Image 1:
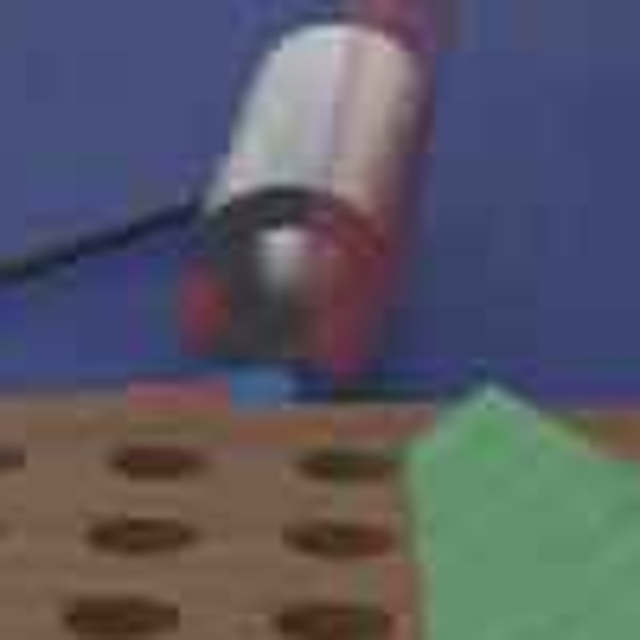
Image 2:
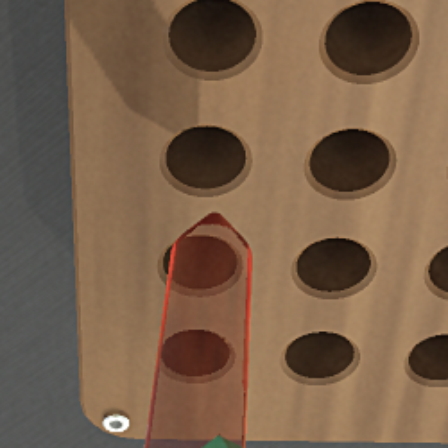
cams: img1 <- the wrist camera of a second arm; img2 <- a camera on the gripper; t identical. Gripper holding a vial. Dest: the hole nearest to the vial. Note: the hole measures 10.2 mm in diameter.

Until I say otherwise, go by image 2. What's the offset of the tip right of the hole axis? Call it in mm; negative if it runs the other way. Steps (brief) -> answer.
Tip at (214, 220), hole at (205, 161)
Gap along the axis ≈ 9.9 mm
Pushed straight in, it lands at (213, 169)
Its miss has a component of 6.9 px right
Scale that way ≈ 7.9 px/mm
Offset = 6.9 / 7.9 = 0.9 mm
=> +0.9
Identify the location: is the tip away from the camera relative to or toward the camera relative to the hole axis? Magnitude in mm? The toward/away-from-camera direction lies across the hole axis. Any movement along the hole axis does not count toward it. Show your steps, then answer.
Image 2: tip at (214, 220), hole at (205, 161)
Image 1: tip at (337, 369), hole at (349, 461)
Let g be the gap along the axis, d the offset away from image 2's camera, and s the offset to the right in image 2
s ≈ 0.9 mm
In image 2 it looks 7.1 mm out along the axis: 0.63 g + 0.78 d = 7.1
In image 1 it looks 8.8 mm out along the axis: 0.93 g - 0.01 d - 0.36 s = 8.8
Solving: g = 9.8 mm, d = 1.2 mm
=> Away, 1.2 mm
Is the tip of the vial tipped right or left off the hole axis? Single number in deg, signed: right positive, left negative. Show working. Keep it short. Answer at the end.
Tip at (214, 220)
30 mm back along its center line: (201, 374)
If it were straight, that would be at (221, 411)
The difference has a component of 18.7 px left
At about 9.7 px/mm, that's 18.7 / 9.7 = 1.9 mm
Its rear end leans asin(1.9 / 30) = 4° that way, so its tip points right
=> +4
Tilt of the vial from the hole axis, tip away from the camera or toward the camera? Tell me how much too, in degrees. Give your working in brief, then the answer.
Tip at (214, 220)
30 mm back along its center line: (201, 374)
If it were straight, that would be at (221, 411)
The difference has a component of 33.6 px toward the camera
At about 6.35 px/mm, that's 33.6 / 6.35 = 5.3 mm
Its rear end leans asin(5.3 / 30) = 10° that way, so its tip points away from the camera
=> Away, 10 deg
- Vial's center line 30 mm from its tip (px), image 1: (393, 64)
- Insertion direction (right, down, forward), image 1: [0.02, 0.96, 0.28]
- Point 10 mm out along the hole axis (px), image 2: (207, 214)
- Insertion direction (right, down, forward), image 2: [-0.01, -0.69, 0.72]
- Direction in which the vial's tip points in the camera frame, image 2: [0.06, -0.55, 0.83]
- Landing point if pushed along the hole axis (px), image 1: (337, 465)
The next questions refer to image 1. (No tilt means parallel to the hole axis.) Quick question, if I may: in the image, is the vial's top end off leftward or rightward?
It is off 10° rightward.
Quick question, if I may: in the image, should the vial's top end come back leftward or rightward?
It should come back 10° leftward.
